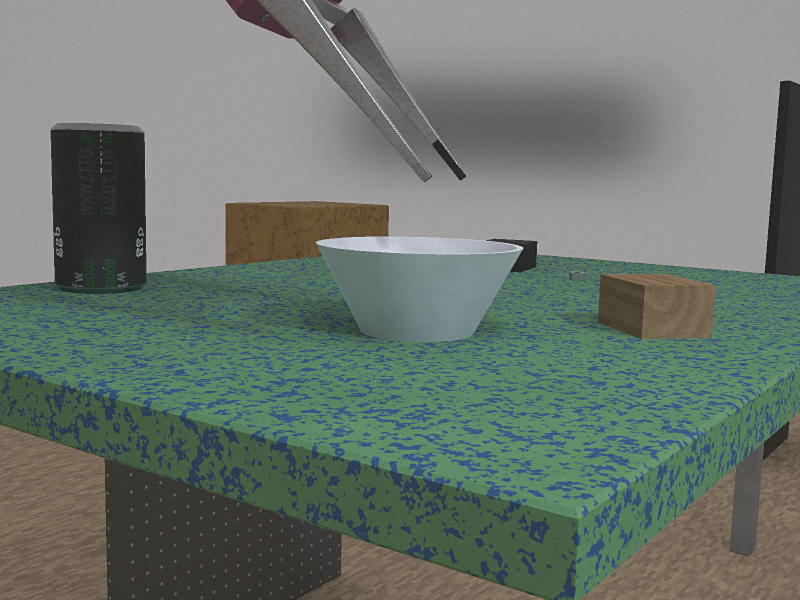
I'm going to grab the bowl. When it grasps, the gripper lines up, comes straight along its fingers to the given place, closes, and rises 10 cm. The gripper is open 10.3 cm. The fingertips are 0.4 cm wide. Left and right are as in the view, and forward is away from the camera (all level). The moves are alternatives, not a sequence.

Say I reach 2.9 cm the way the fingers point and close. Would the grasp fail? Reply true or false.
true

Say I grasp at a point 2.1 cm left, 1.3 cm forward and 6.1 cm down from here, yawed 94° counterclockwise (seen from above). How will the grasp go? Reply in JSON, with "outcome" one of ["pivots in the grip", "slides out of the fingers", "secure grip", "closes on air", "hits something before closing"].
{"outcome": "slides out of the fingers"}

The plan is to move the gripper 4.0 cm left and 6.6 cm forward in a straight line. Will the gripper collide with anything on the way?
No.

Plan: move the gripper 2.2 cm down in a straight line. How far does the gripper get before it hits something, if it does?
All the way
